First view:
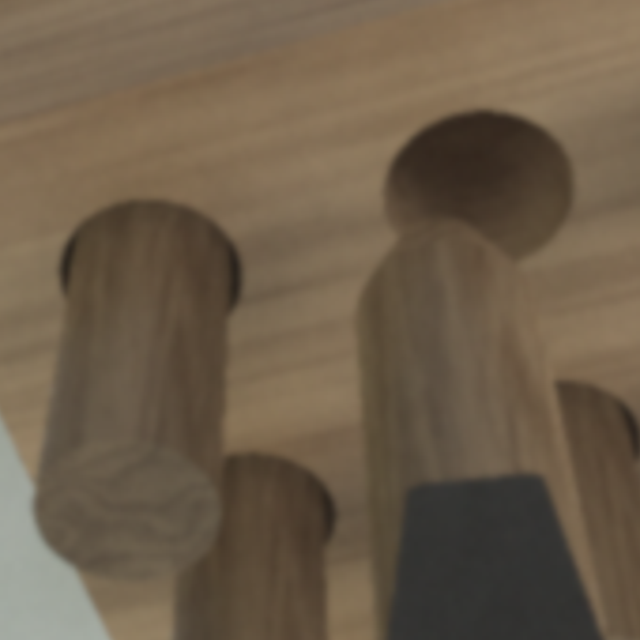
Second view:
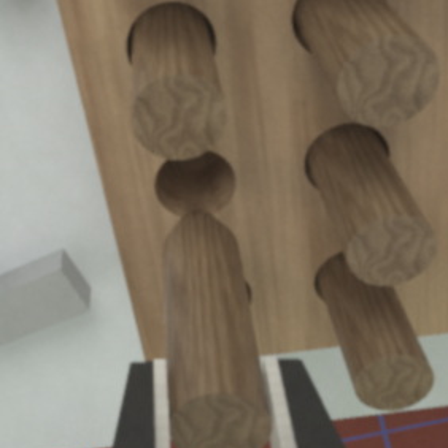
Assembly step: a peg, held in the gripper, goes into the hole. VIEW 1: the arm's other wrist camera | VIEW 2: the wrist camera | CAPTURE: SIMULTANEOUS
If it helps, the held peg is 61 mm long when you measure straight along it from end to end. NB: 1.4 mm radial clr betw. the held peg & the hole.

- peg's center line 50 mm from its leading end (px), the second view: [214, 382]
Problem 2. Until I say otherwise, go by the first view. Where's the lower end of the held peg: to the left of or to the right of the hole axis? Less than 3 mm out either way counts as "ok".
left
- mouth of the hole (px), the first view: [478, 192]
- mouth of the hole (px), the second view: [195, 184]
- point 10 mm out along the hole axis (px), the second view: [197, 206]
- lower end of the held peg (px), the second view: [197, 225]
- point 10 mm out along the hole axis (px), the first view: [488, 247]
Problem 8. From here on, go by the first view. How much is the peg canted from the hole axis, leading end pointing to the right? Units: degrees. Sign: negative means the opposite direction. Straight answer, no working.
0
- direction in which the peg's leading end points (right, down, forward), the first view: [0.03, -0.53, 0.85]
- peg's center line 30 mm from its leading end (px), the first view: [464, 454]
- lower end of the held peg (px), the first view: [437, 255]
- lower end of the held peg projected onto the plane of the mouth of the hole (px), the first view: [430, 198]
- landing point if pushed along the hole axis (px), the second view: [194, 202]
